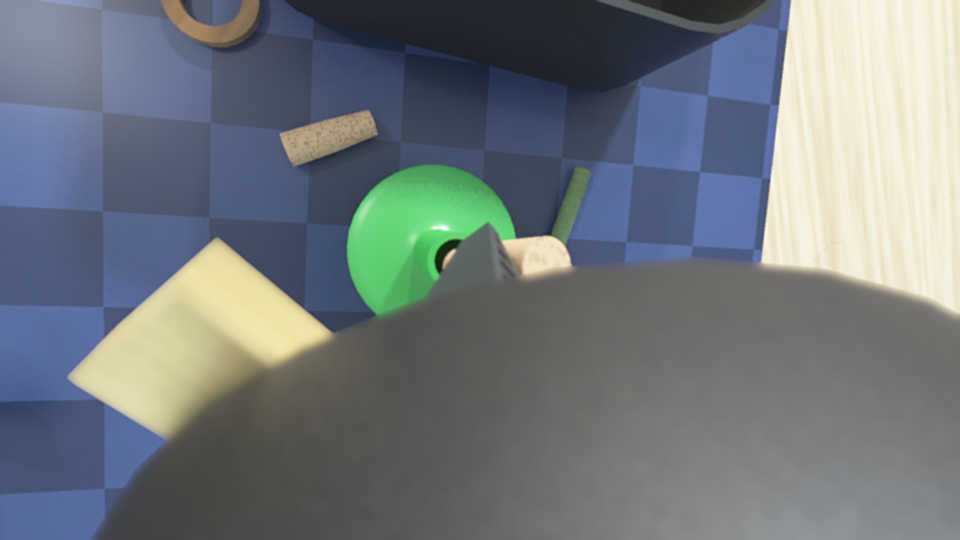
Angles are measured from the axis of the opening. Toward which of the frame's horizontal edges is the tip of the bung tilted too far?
Toward the bottom edge

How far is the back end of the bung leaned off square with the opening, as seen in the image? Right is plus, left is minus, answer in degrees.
20°

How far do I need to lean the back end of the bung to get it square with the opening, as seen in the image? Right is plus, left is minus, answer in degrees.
-20°

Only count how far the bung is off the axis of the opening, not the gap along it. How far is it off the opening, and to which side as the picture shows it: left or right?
1.0 mm to the left

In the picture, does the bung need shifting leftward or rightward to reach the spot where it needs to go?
It needs shifting rightward.

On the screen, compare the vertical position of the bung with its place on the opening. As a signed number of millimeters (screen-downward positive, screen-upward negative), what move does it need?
-0.9 mm

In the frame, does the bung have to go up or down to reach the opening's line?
It has to go up in the frame.

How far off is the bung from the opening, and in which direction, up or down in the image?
0.9 mm down
